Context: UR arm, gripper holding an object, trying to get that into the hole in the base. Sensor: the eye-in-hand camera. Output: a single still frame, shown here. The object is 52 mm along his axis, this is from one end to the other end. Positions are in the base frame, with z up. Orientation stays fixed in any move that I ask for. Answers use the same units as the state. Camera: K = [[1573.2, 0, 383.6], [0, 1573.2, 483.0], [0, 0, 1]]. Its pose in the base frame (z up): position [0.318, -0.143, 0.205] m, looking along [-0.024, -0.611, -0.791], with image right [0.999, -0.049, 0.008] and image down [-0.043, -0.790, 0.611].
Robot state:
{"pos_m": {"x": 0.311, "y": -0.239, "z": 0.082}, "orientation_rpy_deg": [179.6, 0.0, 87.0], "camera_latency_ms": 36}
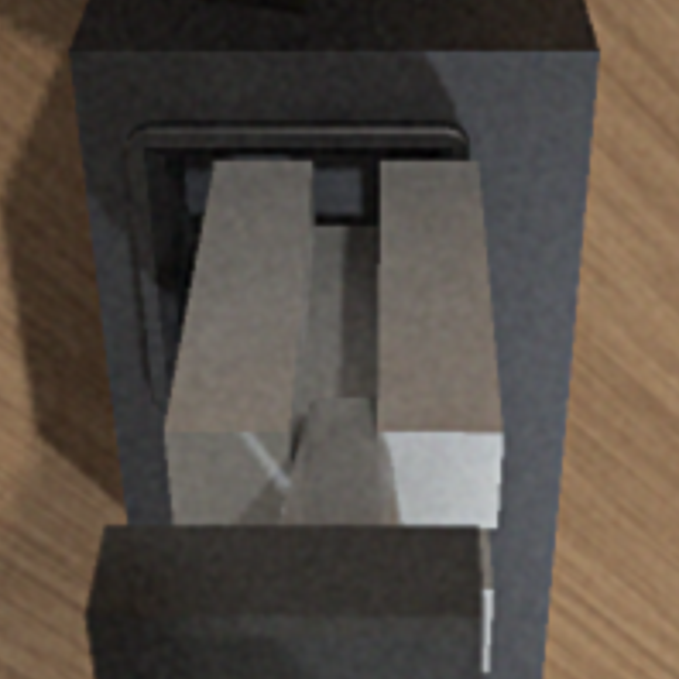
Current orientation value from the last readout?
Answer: [179.6, 0.0, 87.0]

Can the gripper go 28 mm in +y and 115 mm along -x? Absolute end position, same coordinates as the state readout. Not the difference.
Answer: {"x": 0.196, "y": -0.211, "z": 0.082}

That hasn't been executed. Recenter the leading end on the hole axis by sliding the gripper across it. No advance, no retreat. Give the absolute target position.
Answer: {"x": 0.305, "y": -0.241, "z": 0.082}
